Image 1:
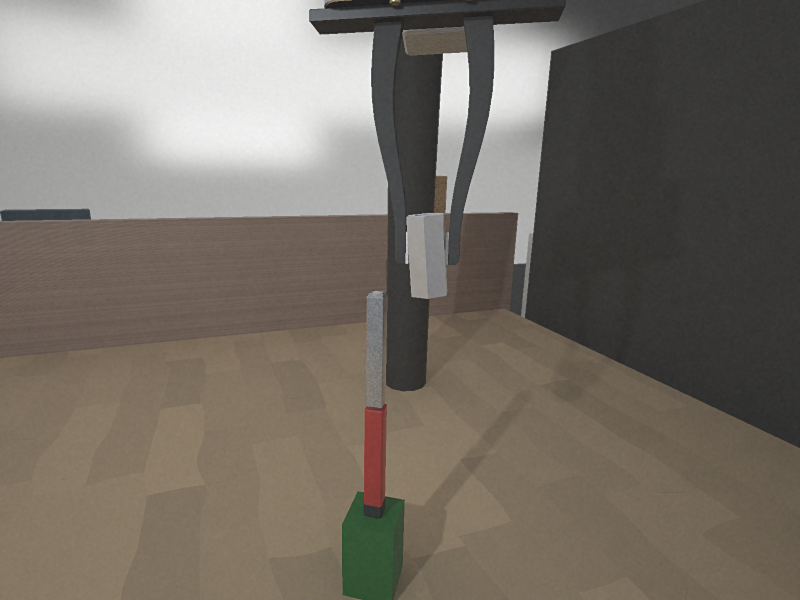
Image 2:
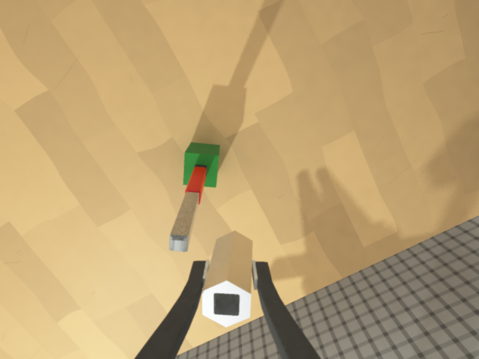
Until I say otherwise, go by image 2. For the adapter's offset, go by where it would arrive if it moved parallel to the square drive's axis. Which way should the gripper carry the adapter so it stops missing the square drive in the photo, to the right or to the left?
It should carry it to the left.

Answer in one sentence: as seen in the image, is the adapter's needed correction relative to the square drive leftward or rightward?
Its needed correction is leftward.

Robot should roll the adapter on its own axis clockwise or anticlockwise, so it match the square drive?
clockwise

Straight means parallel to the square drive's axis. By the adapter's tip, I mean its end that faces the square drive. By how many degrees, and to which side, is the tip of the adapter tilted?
6° to the right
